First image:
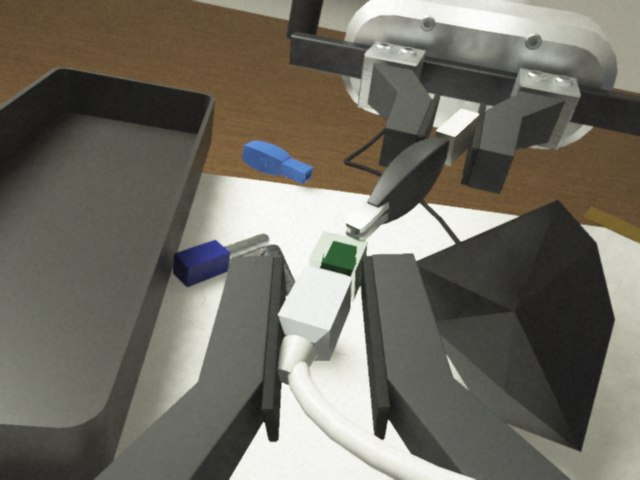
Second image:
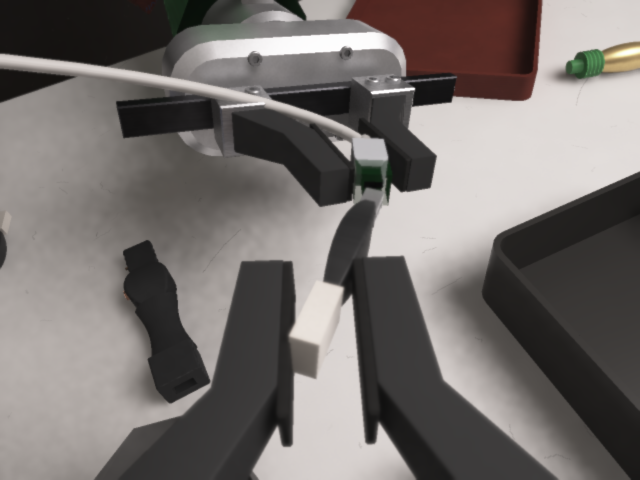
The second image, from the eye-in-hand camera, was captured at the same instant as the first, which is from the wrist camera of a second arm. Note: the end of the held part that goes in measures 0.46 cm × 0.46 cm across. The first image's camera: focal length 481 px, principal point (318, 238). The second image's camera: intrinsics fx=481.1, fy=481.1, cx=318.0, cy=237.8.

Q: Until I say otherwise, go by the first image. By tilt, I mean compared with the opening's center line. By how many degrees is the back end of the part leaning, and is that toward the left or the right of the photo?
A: 17°, toward the right.
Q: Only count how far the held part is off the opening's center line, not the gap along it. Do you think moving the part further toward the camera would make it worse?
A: Yes
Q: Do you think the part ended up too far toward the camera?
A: Yes
